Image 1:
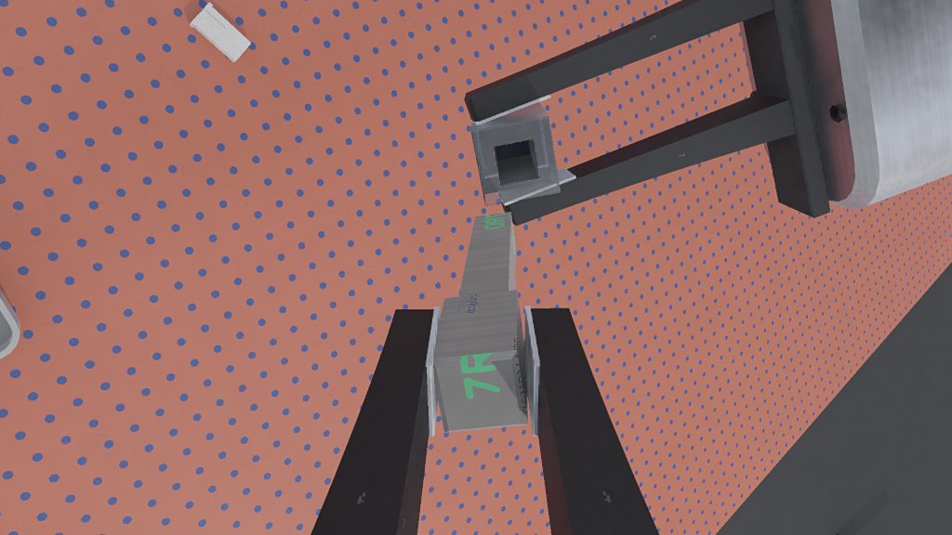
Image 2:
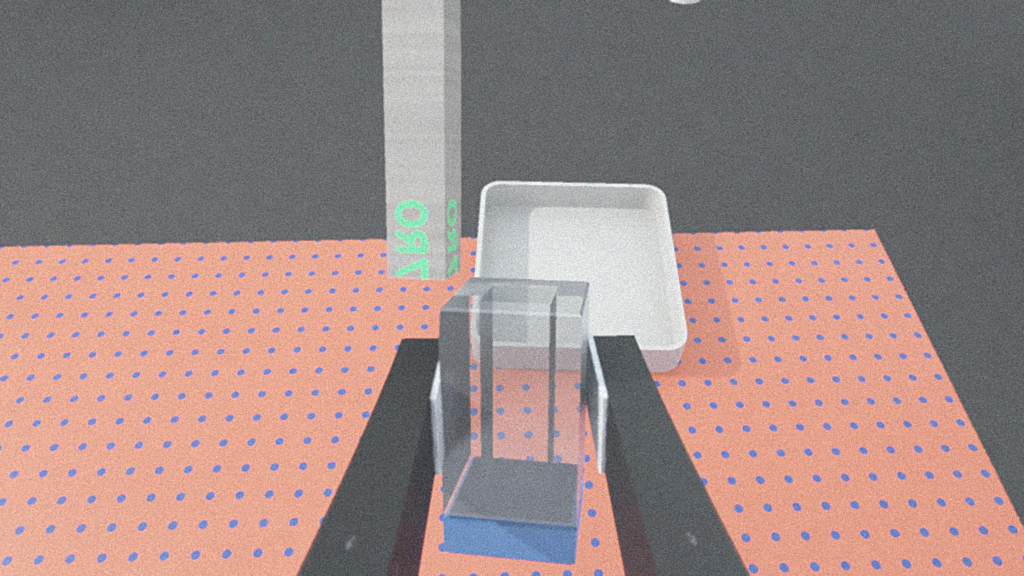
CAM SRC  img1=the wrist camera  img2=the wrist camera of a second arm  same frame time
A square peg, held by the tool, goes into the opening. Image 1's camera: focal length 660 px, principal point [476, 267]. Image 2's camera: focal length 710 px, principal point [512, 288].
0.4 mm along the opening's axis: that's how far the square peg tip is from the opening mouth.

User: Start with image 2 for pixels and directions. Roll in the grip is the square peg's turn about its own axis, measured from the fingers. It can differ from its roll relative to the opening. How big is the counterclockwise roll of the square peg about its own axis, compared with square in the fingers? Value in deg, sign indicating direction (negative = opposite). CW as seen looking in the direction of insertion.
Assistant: 8
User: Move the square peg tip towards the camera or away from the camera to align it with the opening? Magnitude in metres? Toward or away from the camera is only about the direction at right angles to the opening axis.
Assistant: Towards, 0.0124 m
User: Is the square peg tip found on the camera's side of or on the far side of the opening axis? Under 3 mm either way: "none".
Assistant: Far side
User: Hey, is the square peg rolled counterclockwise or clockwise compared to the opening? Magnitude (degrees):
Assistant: Clockwise, 2°
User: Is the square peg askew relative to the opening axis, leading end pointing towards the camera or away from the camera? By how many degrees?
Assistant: Towards, 3°
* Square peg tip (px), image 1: [495, 231]
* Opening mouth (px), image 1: [516, 162]
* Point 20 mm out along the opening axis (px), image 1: [520, 180]
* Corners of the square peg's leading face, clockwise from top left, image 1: [475, 216], [511, 211], [515, 245], [480, 250]
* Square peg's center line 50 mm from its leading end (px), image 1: [487, 308]
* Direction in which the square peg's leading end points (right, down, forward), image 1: [0.06, -0.37, 0.93]
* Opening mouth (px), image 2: [519, 293]
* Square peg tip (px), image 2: [425, 274]
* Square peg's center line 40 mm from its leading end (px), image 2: [422, 28]
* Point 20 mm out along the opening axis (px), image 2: [520, 163]
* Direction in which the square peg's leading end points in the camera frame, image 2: [-0.01, 0.98, 0.19]
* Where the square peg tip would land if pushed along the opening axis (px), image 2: [425, 276]
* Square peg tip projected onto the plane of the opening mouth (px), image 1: [495, 230]
